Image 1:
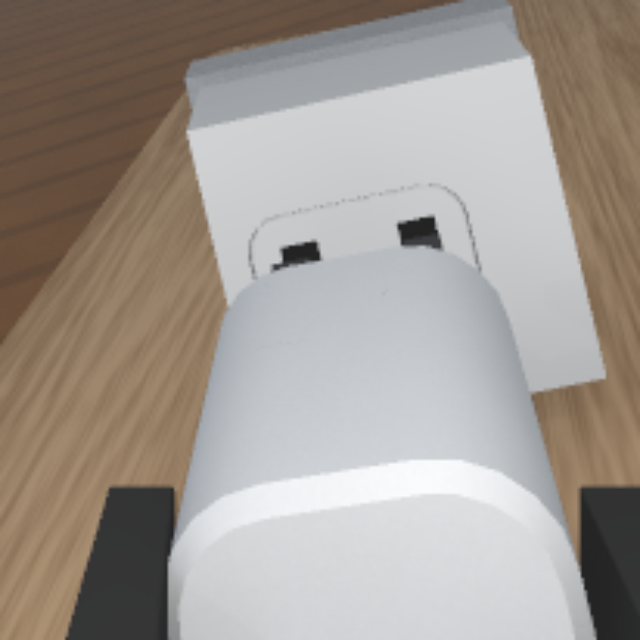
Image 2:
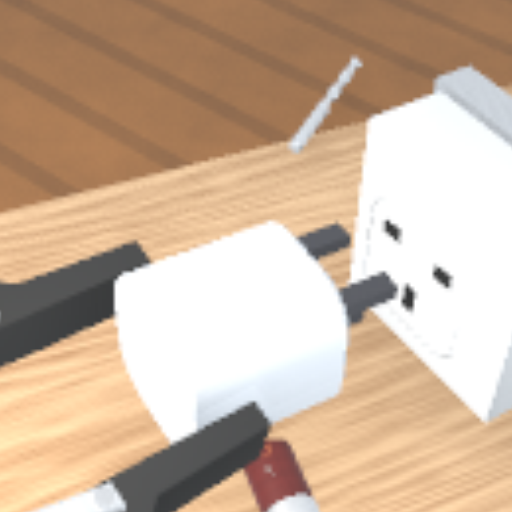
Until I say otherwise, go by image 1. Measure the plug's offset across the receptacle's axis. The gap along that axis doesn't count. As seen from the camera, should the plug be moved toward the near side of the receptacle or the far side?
far

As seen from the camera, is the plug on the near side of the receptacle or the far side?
near

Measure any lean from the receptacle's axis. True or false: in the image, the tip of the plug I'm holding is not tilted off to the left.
True

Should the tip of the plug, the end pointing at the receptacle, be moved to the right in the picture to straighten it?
No
